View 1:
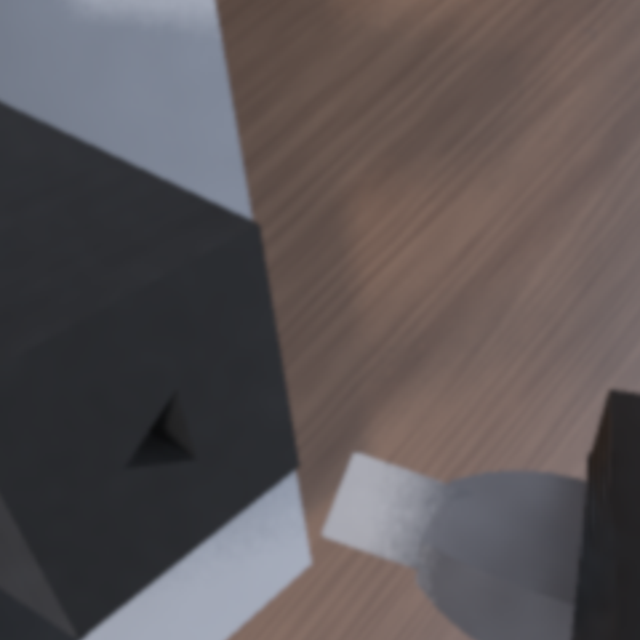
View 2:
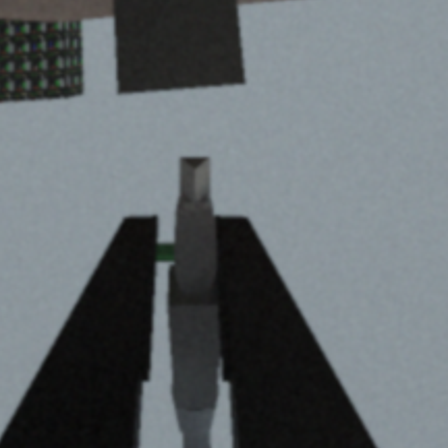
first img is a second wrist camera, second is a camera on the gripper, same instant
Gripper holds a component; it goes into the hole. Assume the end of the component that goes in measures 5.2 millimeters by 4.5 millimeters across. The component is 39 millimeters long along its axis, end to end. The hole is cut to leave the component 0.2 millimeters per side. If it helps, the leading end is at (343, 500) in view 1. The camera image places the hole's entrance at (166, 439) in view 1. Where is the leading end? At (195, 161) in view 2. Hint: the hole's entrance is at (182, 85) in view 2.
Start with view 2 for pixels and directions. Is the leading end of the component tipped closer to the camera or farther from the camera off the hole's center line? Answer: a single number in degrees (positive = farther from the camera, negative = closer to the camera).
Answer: -16

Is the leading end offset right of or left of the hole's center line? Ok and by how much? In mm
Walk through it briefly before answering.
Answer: Leading end at (195, 161), hole at (182, 85)
Gap along the axis ≈ 12.4 mm
Pushed straight in, it lands at (189, 83)
Its miss has a component of 6.4 px right
Scale that way ≈ 5.88 px/mm
Offset = 6.4 / 5.88 = 1.1 mm
=> 1.1 mm right

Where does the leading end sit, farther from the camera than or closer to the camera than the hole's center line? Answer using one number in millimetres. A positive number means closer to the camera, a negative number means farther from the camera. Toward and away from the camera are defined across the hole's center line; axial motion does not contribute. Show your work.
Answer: View 2: leading end at (195, 161), hole at (182, 85)
View 1: leading end at (343, 500), hole at (166, 439)
Let g be the gap along the axis, d the offset away from view 2's camera, and s the offset to the right in view 2
s ≈ 1.1 mm
In view 2 it looks 12.3 mm out along the axis: 1.0 g - 0.06 d = 12.3
In view 1 it looks -2.0 mm across the axis (down is positive): -0.83 d - 0.56 s = -2.0
Solving: g = 12.4 mm, d = 1.7 mm
=> -1.7

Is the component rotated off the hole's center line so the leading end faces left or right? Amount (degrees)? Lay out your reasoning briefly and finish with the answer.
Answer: Leading end at (195, 161)
30 mm back along its center line: (195, 336)
If it were straight, that would be at (211, 370)
The difference has a component of 14.0 px left
At about 6.23 px/mm, that's 14.0 / 6.23 = 2.2 mm
Its rear end leans asin(2.2 / 30) = 4° that way, so its leading end points right
=> 4 degrees right

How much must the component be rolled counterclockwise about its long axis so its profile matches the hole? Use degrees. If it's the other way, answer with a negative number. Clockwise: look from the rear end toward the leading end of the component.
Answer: 0

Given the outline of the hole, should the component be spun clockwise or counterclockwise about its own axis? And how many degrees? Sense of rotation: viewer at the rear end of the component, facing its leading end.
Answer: 0 degrees

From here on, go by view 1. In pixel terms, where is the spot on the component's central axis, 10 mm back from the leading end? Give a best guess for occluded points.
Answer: (505, 556)

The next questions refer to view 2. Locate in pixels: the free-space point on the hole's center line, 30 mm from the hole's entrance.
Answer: (197, 285)

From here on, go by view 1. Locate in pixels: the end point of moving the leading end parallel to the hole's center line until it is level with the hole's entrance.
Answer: (184, 411)

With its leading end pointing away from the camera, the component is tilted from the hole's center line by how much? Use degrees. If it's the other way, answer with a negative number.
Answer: -13

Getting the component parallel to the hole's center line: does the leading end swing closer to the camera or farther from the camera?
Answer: Farther
